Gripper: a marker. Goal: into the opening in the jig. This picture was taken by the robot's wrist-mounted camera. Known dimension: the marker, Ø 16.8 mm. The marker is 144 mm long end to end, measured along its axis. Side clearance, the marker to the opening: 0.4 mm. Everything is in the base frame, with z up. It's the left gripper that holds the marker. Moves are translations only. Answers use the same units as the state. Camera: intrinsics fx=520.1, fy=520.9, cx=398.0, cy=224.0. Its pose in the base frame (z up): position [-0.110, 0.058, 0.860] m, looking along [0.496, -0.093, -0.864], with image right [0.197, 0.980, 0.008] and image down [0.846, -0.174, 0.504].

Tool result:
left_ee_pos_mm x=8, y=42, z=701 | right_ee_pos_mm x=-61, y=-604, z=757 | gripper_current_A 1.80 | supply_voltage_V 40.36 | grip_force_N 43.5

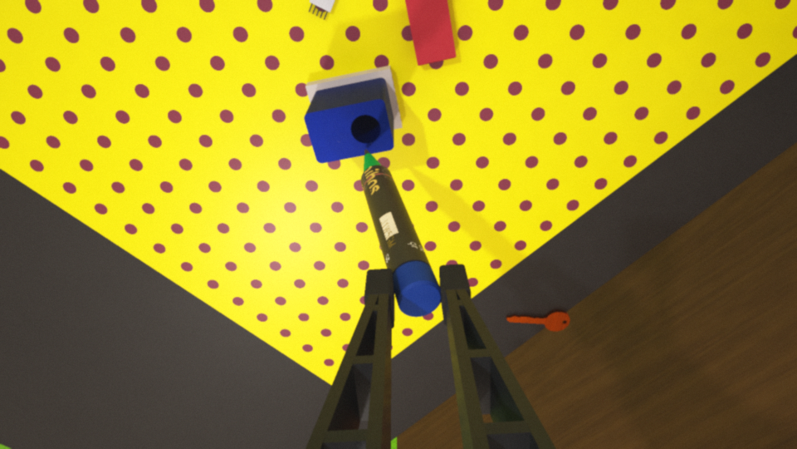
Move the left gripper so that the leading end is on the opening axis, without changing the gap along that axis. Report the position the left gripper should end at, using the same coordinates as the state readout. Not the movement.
x=-4, y=45, z=701
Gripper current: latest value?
1.80 A
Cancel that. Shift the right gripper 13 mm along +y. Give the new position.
x=-61, y=-591, z=757
